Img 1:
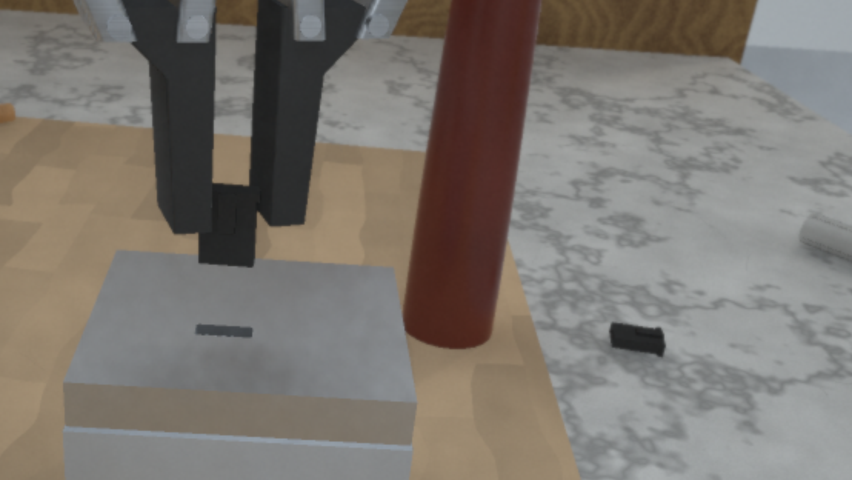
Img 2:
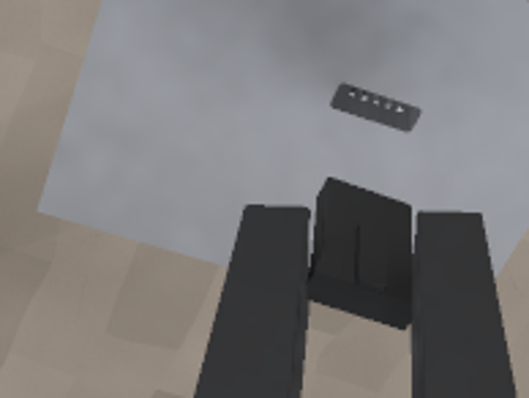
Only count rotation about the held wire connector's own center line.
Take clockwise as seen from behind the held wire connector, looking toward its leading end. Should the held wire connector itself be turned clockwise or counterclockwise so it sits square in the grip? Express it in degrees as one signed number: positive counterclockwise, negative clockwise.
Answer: 22
